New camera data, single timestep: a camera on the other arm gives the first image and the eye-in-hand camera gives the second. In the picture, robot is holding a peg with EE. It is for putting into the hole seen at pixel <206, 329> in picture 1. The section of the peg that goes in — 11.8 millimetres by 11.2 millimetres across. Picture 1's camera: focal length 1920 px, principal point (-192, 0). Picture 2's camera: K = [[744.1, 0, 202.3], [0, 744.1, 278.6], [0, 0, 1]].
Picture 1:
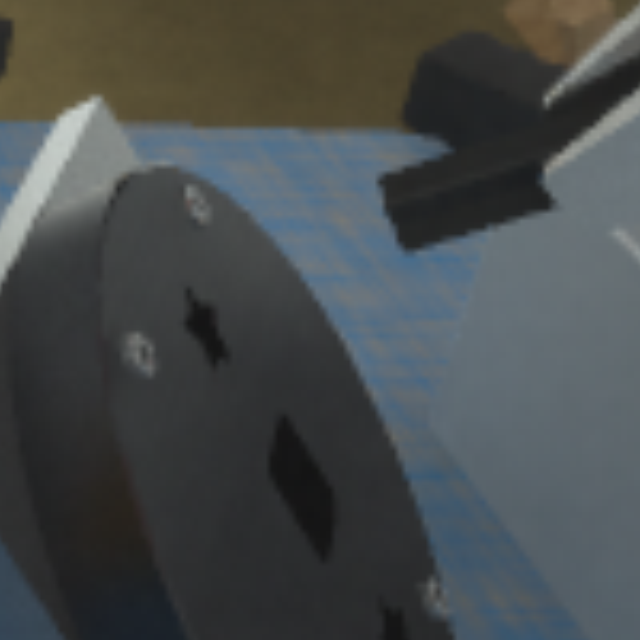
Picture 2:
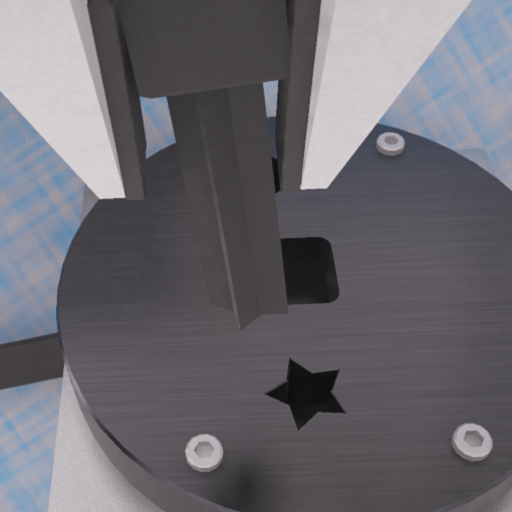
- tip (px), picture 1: (392, 217)
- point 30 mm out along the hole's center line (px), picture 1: (397, 254)
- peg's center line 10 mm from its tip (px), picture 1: (462, 195)
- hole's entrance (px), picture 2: (307, 391)
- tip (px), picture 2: (251, 299)
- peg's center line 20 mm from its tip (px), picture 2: (235, 191)
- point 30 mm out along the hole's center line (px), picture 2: (321, 286)
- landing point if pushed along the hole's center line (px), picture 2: (250, 399)
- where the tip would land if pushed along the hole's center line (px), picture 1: (213, 289)
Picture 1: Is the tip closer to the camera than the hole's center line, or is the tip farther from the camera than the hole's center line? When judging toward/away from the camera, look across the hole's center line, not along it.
farther
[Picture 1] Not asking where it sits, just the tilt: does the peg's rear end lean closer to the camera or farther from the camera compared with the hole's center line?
farther
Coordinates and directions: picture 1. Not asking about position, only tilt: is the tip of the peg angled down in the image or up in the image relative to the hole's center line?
up
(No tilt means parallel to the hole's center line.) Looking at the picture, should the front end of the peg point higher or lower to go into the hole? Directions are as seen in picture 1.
lower
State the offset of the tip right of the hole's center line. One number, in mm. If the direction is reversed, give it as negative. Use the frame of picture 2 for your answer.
-9.9
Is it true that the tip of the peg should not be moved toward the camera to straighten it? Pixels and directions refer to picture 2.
Yes
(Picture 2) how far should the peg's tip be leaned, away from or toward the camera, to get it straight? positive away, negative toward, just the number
+6°
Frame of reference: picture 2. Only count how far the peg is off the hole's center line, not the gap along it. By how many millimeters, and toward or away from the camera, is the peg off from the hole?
2.6 mm toward the camera.
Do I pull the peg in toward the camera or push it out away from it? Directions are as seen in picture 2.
Push it out away from the camera, 2.6 mm.
